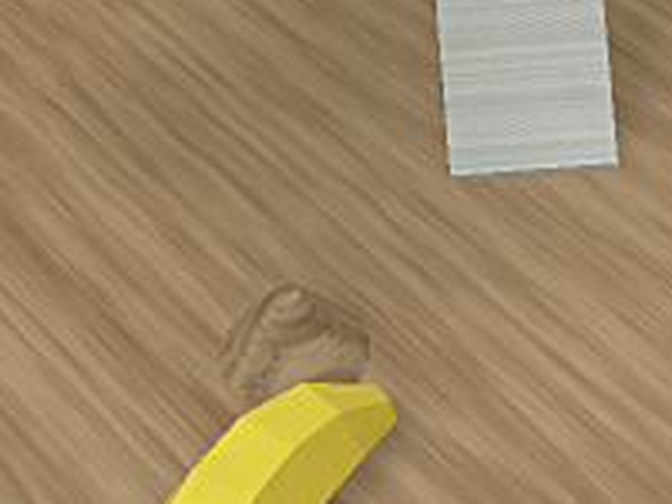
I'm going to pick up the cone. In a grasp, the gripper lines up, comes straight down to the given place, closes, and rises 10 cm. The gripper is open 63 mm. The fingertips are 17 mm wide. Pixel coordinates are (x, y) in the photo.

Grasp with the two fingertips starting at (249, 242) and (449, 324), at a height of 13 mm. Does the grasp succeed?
No.
